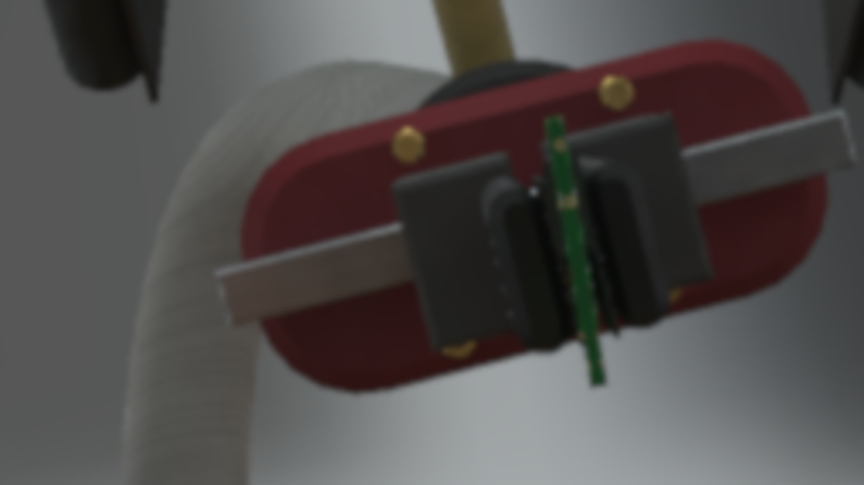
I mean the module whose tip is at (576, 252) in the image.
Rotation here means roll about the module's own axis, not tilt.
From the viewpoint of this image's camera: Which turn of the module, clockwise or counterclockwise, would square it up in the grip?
Counterclockwise
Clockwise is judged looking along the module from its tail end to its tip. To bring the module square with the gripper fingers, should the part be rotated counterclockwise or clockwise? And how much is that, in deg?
Clockwise, 4.9°
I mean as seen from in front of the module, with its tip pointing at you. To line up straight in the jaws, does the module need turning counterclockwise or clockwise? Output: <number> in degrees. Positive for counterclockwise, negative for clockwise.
4.9
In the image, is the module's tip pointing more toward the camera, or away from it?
Toward
